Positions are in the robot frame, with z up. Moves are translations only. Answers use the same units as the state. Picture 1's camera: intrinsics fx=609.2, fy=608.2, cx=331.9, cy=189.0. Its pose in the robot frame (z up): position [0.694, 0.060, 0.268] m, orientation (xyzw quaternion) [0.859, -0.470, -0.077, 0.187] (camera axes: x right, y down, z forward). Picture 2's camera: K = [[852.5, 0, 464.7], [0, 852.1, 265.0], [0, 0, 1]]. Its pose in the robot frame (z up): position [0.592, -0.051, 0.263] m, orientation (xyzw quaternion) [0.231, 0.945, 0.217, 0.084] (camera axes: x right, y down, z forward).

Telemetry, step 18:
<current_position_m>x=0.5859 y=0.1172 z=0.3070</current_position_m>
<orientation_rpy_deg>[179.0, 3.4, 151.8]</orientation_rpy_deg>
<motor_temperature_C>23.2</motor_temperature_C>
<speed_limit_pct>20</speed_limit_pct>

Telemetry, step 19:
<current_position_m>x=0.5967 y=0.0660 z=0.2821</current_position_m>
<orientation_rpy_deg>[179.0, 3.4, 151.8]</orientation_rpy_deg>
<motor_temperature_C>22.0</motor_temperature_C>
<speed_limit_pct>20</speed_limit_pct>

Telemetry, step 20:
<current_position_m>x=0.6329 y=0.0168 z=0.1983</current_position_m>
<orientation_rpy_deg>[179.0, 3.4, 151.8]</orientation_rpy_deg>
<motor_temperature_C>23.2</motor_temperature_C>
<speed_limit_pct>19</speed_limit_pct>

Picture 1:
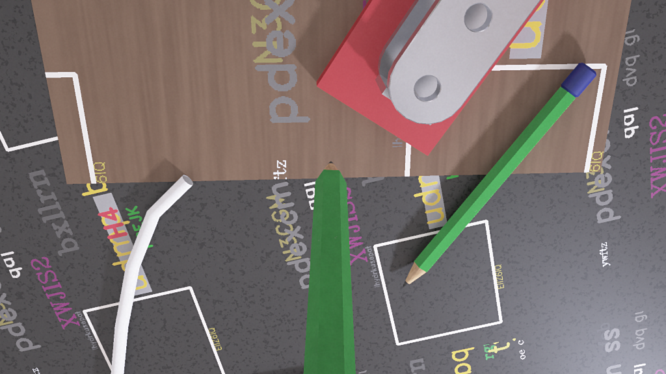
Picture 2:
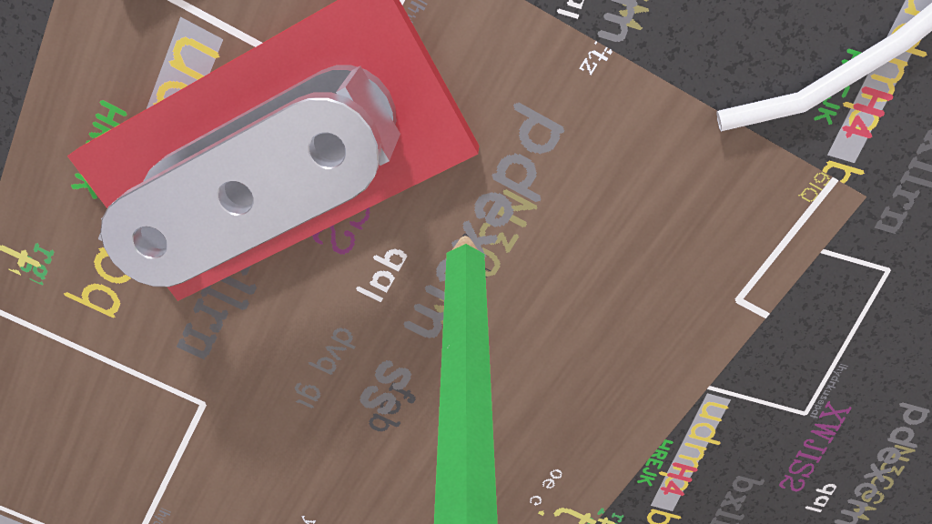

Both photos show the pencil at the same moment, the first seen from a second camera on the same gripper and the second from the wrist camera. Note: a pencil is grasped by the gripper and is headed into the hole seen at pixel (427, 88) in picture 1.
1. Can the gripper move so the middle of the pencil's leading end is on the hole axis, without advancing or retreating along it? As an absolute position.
x=0.6653 y=-0.0073 z=0.1983
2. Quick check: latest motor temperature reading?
23.2 C
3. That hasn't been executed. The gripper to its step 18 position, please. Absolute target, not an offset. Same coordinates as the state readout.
x=0.5859 y=0.1172 z=0.3070
